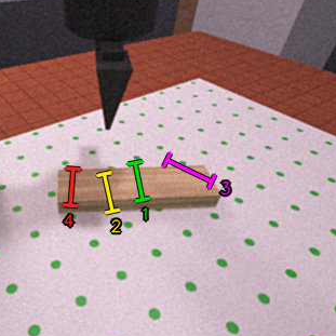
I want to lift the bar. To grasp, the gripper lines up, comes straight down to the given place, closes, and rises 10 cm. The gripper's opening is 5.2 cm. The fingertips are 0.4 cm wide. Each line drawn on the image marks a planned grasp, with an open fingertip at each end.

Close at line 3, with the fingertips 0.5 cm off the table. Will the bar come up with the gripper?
No.
